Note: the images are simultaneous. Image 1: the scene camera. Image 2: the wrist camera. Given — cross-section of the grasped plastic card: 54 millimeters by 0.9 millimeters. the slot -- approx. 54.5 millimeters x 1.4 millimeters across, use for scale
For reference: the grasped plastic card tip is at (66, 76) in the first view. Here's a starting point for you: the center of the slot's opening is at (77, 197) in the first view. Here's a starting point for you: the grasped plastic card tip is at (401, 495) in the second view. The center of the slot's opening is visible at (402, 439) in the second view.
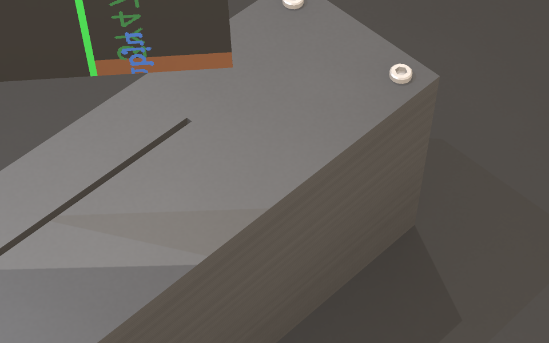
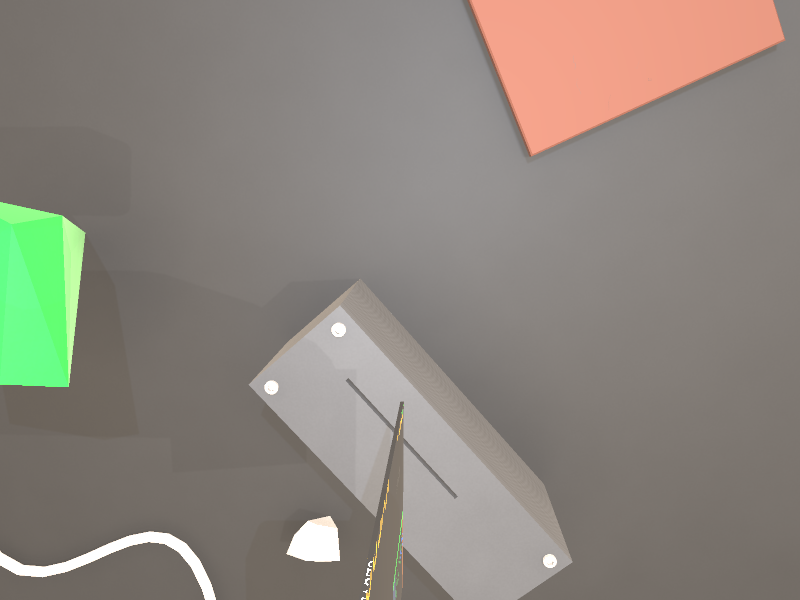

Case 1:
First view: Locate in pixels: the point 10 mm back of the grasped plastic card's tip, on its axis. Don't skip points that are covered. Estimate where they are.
(56, 32)

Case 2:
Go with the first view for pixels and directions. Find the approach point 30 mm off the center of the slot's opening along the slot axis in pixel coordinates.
(57, 82)

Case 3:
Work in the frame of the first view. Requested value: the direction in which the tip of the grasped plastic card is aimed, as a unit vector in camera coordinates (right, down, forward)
[0.02, 0.62, 0.78]

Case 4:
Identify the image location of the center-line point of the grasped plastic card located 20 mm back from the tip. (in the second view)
(395, 539)

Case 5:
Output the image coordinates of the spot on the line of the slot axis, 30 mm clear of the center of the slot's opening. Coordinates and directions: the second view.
(396, 490)

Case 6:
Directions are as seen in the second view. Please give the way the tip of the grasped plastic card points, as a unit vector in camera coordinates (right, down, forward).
[0.08, -0.17, 0.98]

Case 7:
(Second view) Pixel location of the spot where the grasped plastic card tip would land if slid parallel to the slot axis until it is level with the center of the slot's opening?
(406, 443)

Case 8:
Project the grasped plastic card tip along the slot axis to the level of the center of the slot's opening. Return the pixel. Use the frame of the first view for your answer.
(86, 191)

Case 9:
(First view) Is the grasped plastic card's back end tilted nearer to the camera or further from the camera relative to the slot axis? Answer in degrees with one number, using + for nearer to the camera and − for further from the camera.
1

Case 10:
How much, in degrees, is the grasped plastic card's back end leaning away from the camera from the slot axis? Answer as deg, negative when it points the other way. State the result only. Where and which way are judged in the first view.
-1

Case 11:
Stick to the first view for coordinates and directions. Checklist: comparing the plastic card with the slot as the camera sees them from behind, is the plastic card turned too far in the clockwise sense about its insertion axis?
Yes

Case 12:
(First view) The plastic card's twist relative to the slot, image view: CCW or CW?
CW

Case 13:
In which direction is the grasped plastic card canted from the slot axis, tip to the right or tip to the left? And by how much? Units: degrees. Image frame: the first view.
2° right

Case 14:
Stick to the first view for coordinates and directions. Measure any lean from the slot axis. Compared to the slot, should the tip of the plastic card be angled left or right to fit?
Left.

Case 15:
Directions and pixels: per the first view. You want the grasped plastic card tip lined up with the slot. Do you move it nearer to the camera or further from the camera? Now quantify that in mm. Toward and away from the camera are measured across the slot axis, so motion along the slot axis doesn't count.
1.1 mm nearer

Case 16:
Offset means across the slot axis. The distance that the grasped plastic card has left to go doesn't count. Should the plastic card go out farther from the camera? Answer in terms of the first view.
No

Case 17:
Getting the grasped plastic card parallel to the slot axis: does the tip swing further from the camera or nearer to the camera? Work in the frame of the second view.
Nearer

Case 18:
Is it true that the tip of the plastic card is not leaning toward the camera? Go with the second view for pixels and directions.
Yes
